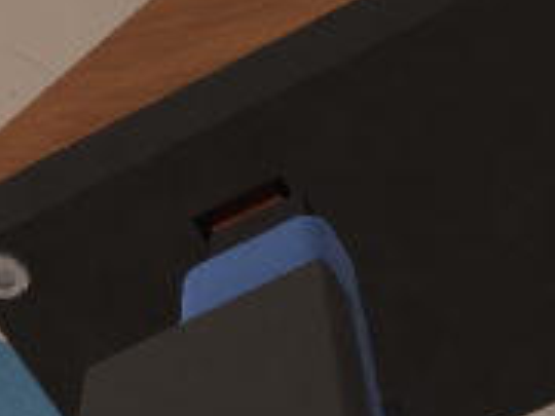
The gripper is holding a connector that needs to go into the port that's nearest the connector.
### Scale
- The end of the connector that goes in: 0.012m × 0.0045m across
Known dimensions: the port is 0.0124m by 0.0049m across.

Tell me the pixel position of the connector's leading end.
[264, 228]
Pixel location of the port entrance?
[244, 213]
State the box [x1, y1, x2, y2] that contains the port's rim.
[190, 175, 299, 250]
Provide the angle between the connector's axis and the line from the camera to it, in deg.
25.6
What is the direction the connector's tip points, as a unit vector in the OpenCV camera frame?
[0.03, -0.39, 0.92]
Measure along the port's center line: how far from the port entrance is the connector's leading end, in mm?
9.8 mm
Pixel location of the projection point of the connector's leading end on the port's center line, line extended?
[246, 251]
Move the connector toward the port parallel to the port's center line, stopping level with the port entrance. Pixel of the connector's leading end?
[261, 190]
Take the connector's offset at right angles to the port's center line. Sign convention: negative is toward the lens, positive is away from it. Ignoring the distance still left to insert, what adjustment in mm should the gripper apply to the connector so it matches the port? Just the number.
2.9
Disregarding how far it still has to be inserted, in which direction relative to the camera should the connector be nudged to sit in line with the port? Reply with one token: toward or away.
away
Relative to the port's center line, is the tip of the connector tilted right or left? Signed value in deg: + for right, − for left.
0.7
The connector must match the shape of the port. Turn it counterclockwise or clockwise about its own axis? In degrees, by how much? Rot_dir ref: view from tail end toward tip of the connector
0.9 degrees clockwise
